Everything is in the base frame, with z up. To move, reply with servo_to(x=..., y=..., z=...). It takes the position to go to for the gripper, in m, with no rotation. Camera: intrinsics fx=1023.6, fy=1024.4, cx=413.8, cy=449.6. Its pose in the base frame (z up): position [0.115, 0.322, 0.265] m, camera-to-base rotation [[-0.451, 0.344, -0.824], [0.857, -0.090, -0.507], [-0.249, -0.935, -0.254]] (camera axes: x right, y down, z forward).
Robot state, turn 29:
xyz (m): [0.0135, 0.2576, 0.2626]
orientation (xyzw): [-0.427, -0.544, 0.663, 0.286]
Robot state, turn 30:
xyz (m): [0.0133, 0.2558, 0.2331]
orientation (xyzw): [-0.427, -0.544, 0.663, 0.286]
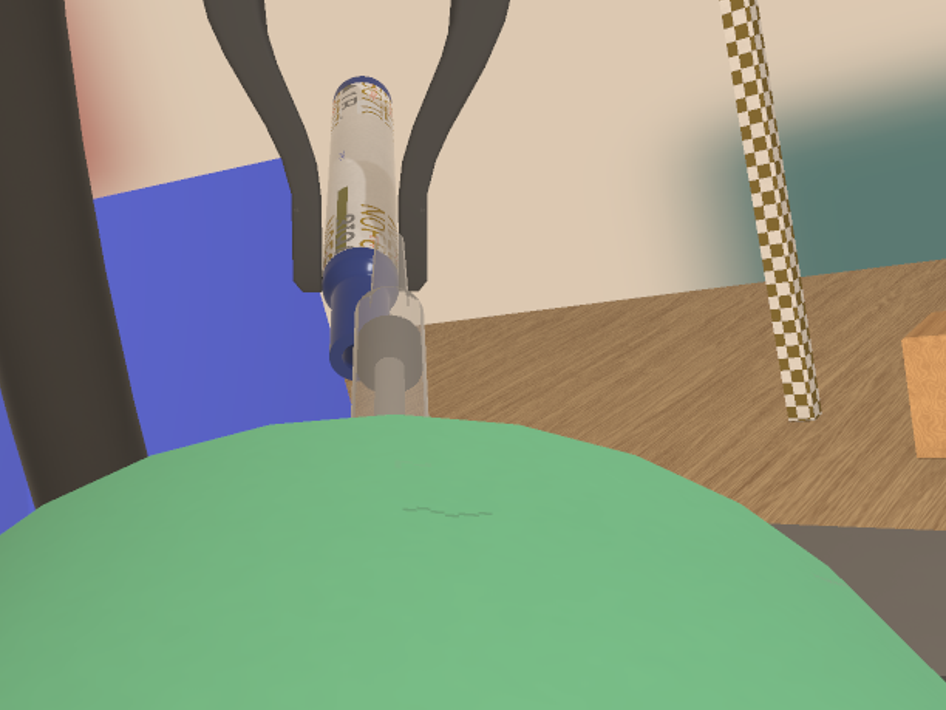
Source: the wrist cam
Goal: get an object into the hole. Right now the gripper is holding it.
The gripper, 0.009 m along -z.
servo_to(x=0.0133, y=0.2558, z=0.2241)
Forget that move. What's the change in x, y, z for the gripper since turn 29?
[-0.0002, -0.0018, -0.0295]
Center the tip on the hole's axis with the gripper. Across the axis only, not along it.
servo_to(x=0.0079, y=0.2403, z=0.2116)
